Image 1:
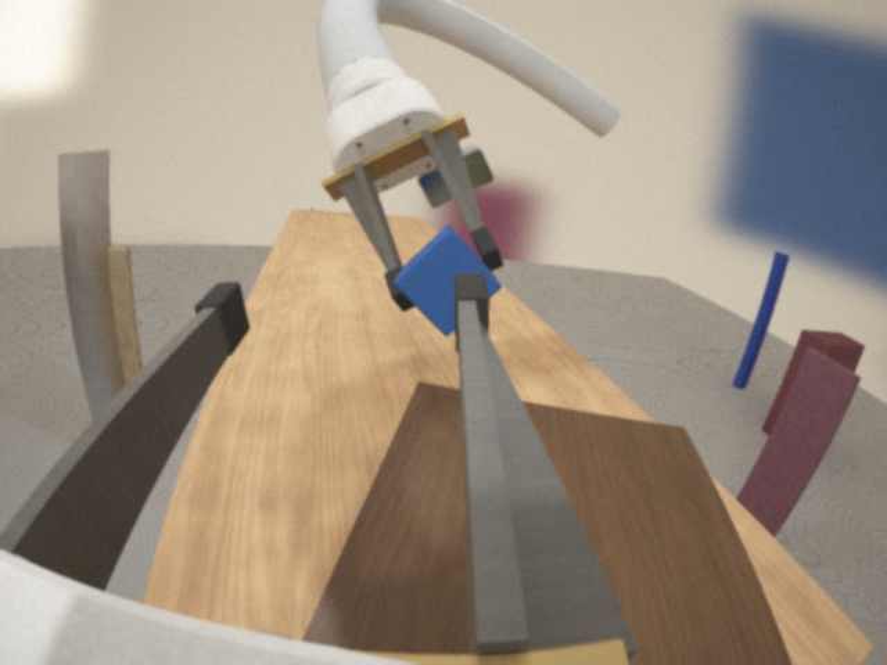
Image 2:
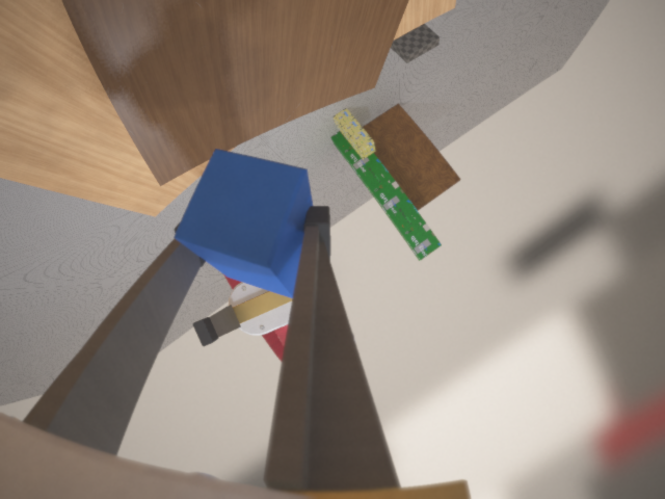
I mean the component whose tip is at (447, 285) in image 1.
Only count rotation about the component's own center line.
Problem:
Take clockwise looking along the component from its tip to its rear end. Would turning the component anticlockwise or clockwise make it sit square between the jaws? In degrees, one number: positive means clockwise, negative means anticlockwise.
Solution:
+17.7

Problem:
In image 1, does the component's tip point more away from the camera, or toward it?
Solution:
toward
